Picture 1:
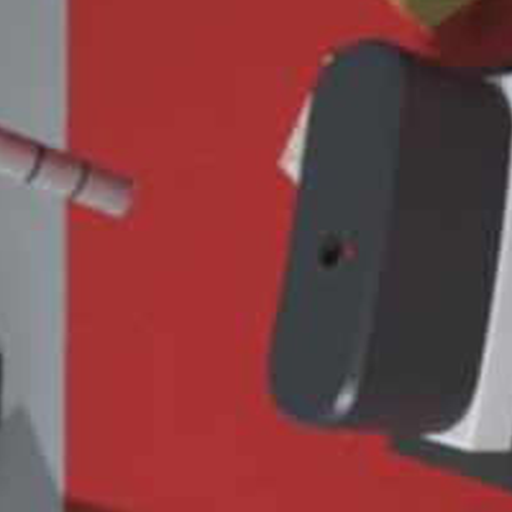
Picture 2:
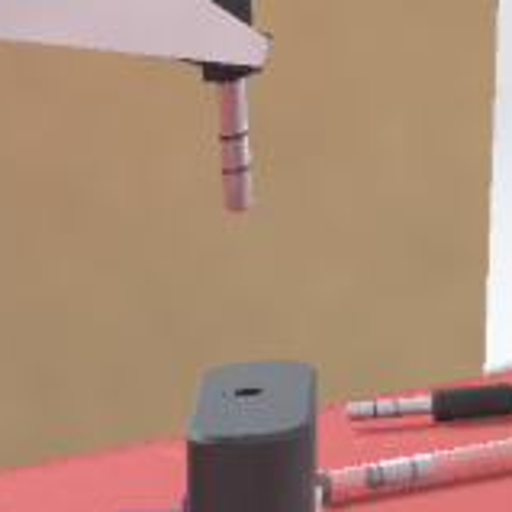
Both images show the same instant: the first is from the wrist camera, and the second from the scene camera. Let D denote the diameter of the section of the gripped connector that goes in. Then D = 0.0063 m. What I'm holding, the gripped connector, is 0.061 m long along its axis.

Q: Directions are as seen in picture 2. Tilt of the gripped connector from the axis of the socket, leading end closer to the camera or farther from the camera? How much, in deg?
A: farther, 7°
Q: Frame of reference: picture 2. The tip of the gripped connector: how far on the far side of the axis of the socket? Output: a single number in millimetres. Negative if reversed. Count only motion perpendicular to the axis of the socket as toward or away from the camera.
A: -1.1
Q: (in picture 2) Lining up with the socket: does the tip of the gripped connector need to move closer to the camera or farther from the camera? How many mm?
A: farther, 1.1 mm
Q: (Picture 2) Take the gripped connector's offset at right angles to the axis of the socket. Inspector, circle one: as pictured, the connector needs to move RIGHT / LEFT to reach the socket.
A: Right
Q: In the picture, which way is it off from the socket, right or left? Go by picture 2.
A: left
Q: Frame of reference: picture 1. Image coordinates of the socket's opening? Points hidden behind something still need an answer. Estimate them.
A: [330, 249]
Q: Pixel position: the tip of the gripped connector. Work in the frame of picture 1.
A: [127, 198]
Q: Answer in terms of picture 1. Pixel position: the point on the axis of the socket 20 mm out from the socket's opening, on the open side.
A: [239, 231]
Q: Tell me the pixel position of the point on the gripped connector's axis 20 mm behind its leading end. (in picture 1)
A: [13, 154]
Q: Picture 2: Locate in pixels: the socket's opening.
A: [247, 392]
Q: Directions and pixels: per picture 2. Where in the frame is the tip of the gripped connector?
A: [238, 208]
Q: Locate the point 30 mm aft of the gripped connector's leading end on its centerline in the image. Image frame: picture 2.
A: [229, 74]
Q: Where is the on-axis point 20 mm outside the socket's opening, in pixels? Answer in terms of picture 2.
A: [247, 306]
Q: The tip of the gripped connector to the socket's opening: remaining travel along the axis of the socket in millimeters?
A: 42.3 mm
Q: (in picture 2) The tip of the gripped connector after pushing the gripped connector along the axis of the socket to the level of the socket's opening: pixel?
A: [239, 394]
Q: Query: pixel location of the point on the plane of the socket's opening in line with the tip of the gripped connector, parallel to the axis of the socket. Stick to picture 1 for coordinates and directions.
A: [338, 244]
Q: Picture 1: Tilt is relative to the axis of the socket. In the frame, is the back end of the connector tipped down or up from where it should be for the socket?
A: up
